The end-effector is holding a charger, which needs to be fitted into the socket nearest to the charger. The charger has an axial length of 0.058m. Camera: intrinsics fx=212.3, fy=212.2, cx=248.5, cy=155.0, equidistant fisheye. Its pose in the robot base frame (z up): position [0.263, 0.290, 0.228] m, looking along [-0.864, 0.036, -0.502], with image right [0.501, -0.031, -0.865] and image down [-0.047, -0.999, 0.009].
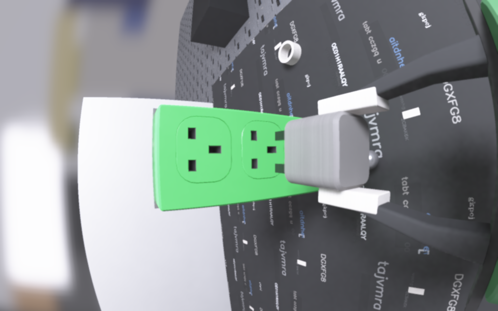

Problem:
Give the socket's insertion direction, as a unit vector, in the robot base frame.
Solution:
[-1.00, 0.02, 0.00]
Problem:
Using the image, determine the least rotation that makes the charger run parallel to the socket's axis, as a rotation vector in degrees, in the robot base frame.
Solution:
[0, 2, 1]
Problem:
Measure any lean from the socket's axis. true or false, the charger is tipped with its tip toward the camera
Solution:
false
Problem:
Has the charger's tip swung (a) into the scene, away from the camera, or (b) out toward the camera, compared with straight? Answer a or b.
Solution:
a
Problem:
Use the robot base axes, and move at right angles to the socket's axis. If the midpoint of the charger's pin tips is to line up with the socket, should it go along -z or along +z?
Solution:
+z
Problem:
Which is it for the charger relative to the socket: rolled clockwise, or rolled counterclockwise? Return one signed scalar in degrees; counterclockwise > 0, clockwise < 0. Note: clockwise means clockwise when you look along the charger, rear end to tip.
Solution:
-1
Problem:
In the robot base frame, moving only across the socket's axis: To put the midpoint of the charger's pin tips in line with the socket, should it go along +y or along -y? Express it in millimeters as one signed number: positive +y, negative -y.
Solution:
+3.0
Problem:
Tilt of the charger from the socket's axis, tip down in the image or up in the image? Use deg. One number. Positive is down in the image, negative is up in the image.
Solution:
-1
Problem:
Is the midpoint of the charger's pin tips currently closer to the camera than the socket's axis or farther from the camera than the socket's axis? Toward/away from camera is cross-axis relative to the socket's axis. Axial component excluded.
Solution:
Farther
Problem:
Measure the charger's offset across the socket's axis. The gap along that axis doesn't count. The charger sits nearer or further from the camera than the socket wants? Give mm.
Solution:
Further, 3.6 mm.
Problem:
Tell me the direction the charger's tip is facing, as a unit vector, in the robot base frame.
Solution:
[-1.00, 0.05, -0.04]
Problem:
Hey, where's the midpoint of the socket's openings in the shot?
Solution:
[264, 149]
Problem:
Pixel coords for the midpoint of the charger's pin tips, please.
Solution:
[287, 152]
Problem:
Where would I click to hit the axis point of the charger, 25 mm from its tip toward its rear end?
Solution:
[311, 151]
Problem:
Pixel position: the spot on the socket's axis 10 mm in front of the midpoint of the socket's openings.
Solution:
[271, 149]
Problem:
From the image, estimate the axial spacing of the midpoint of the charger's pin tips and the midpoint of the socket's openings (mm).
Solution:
24.1
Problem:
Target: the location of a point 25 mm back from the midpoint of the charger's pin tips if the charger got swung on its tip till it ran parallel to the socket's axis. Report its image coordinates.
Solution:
[312, 150]
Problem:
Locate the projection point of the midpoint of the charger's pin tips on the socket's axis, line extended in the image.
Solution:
[283, 148]
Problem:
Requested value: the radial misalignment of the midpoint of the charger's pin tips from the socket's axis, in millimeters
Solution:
4.9
